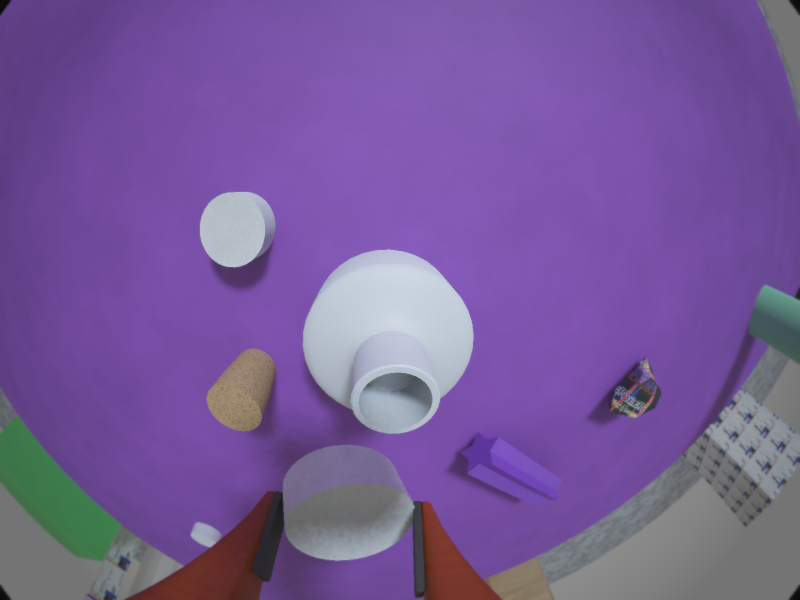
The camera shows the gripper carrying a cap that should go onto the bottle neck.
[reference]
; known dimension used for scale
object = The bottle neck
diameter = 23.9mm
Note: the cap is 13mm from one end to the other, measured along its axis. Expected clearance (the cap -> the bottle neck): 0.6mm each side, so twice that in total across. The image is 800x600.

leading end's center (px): [341, 488]
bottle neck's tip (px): [395, 403]
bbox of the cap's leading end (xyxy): [283, 444, 396, 522]
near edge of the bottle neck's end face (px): [397, 366]
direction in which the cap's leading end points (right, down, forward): [-0.32, -0.19, 0.93]
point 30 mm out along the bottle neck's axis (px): [408, 497]
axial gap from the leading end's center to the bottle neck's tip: 18.8 mm
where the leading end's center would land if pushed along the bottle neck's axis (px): [344, 435]

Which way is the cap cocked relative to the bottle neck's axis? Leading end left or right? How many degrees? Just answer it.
13 degrees left

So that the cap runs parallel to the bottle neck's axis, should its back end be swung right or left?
left

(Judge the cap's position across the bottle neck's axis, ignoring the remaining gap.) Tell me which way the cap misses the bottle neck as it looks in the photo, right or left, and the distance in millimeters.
Left, 14.1 millimeters

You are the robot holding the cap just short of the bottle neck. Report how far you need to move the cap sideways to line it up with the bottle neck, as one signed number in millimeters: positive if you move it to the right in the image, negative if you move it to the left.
+14.1 mm

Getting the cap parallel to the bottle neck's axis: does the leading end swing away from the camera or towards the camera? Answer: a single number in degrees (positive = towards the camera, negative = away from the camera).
9

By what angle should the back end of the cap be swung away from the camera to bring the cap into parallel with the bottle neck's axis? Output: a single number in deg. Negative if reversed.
9

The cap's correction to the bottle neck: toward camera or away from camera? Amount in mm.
Toward camera, 12.3 mm.

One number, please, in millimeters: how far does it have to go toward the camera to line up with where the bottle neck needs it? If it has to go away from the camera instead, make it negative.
+12.3 mm
